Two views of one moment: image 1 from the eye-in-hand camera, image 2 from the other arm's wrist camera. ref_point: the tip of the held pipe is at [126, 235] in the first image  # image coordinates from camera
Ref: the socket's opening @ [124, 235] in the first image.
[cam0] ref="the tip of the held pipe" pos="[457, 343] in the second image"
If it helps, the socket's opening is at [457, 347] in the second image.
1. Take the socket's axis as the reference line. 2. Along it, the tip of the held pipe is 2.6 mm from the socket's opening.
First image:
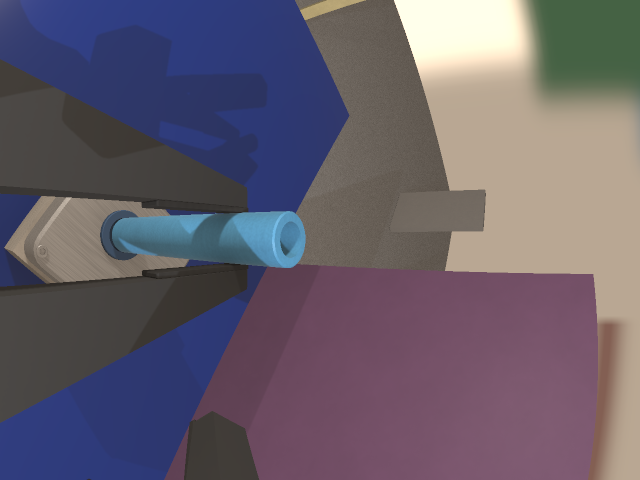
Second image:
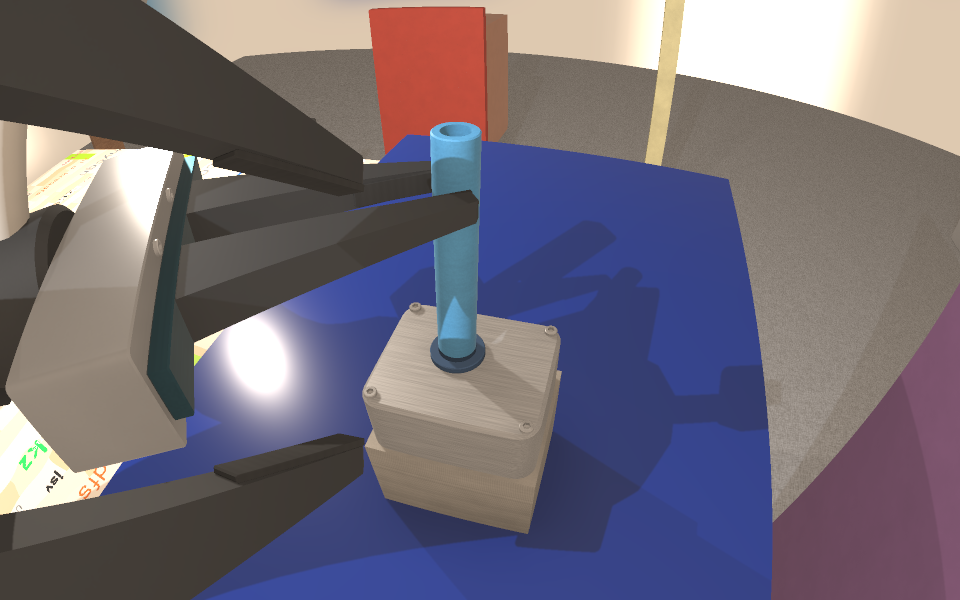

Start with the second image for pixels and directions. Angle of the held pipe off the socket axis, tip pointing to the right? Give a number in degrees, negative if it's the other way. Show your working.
Tip at [457, 343]
50 mm back along its center line: [456, 253]
If it were straight, that would be at [450, 253]
The difference has a component of 6.1 px to the right
At about 2.63 px/mm, that's 6.1 / 2.63 = 2.3 mm
Its tail end leans asin(2.3 / 50) = 3° that way, so its tip points to the left
Answer: -3
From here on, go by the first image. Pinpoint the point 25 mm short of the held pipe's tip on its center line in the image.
[152, 235]
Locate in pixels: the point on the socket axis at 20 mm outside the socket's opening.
[142, 235]
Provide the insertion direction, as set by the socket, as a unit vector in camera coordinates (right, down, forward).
[-0.86, 0.00, 0.52]
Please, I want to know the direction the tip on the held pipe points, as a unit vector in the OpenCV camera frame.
[-0.88, -0.01, 0.48]
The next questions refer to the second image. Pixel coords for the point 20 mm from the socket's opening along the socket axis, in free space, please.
[454, 315]
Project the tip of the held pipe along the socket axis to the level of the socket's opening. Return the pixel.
[457, 347]
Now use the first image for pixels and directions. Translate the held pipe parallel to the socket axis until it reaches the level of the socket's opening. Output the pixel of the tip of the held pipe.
[124, 235]
